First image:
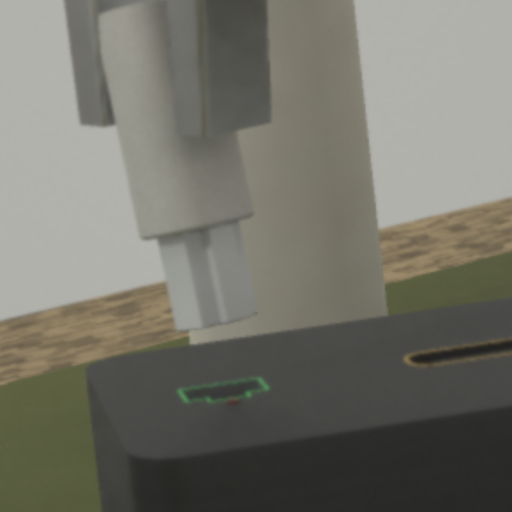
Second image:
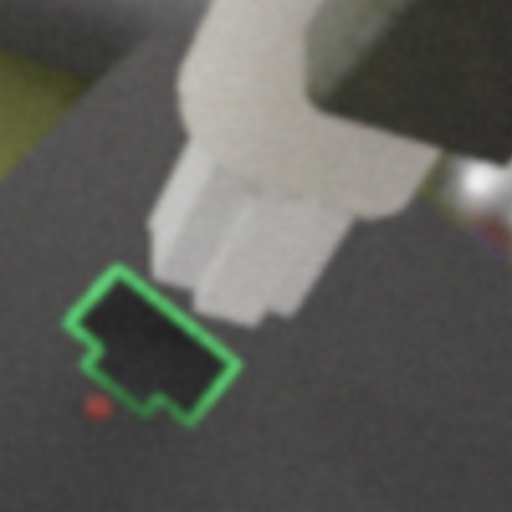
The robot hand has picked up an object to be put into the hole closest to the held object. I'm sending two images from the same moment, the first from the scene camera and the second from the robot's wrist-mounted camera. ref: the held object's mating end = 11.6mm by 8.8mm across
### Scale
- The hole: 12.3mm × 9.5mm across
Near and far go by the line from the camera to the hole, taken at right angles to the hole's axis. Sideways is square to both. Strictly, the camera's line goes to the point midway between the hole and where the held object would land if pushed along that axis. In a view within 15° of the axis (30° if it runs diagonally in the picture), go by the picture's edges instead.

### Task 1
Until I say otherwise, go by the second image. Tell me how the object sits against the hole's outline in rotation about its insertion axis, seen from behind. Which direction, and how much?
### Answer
Counterclockwise, 31 degrees
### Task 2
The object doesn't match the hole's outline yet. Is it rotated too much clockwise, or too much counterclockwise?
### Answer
It's rotated too much counterclockwise.
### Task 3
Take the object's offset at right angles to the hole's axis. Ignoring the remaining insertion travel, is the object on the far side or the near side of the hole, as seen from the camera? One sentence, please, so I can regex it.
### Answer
It is on the far side.
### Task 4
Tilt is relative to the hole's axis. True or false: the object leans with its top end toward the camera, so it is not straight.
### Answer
False
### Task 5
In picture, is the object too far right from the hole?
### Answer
Yes
